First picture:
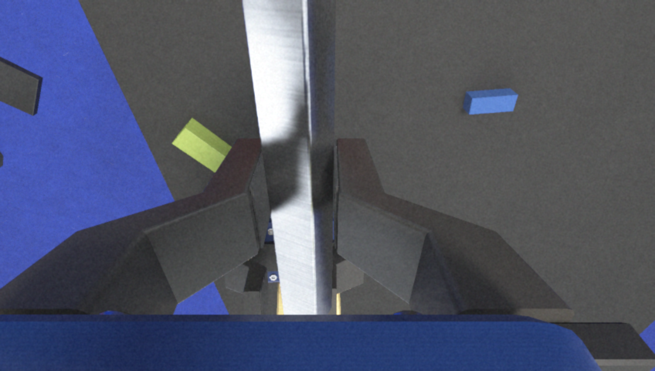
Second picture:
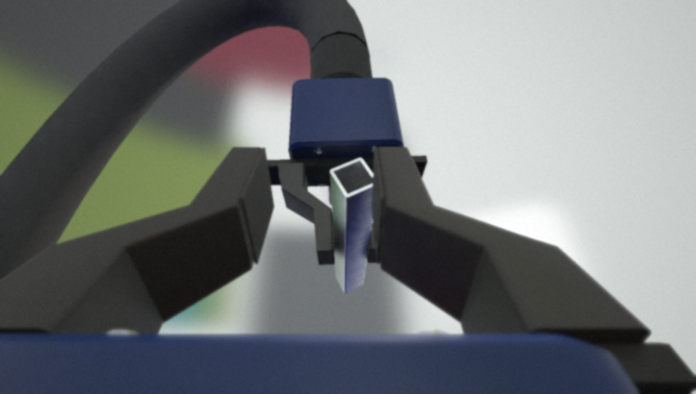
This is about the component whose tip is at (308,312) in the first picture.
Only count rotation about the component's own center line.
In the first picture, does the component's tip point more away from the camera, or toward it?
Away
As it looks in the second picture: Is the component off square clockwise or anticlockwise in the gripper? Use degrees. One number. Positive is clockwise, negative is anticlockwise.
-25.2
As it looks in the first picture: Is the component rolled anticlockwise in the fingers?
No
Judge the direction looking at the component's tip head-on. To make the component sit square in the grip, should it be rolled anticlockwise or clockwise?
Clockwise
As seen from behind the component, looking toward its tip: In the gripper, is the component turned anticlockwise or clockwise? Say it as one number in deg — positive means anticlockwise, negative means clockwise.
-25.2
